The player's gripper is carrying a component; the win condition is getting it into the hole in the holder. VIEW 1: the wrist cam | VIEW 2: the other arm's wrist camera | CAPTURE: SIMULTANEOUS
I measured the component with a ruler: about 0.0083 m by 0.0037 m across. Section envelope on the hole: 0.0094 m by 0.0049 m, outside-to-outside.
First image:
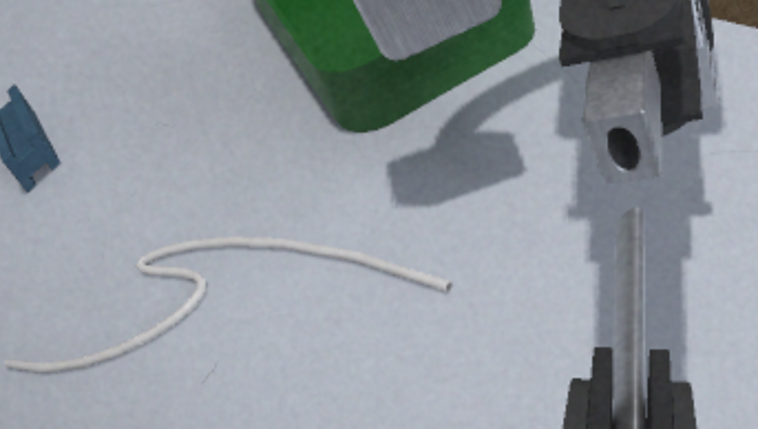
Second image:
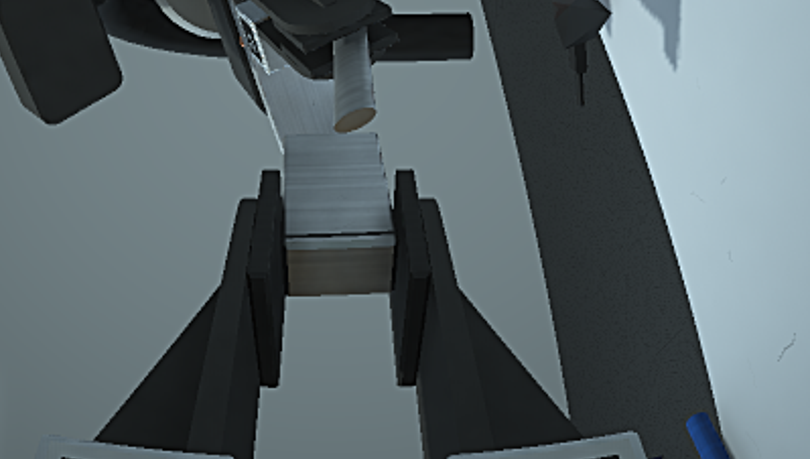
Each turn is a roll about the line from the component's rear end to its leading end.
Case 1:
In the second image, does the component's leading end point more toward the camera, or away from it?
toward
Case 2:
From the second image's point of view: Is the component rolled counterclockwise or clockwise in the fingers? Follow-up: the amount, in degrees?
16.4° counterclockwise
